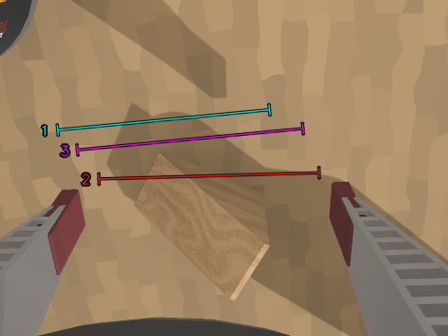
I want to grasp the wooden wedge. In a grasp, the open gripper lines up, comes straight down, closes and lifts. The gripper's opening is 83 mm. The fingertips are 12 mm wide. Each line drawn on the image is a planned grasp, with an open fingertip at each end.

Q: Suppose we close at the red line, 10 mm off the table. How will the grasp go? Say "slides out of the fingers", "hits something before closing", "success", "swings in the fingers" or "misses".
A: slides out of the fingers
